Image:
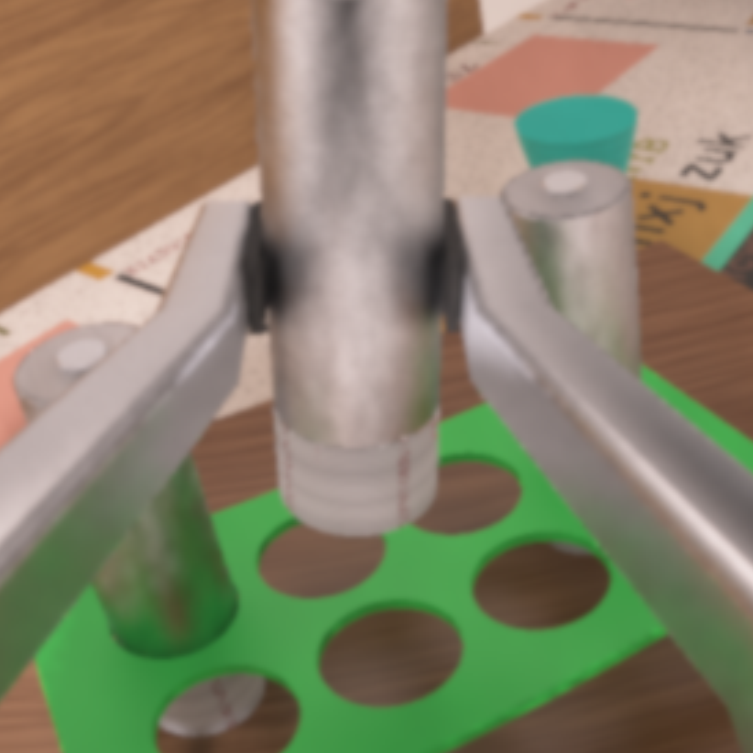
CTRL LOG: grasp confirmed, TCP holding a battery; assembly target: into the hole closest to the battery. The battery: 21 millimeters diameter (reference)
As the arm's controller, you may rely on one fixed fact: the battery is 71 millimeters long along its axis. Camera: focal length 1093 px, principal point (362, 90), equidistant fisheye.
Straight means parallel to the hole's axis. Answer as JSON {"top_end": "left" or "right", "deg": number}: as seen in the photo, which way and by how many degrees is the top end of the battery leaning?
{"top_end": "right", "deg": 8.2}
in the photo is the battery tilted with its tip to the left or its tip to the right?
left
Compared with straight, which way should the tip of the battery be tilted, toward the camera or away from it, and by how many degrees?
Toward the camera, 1.7°
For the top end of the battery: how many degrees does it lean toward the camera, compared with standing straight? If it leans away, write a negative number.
+1.7°
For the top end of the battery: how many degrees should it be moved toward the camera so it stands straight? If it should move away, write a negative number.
-1.7°
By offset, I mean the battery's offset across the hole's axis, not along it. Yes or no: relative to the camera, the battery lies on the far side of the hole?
Yes
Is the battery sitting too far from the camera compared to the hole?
Yes
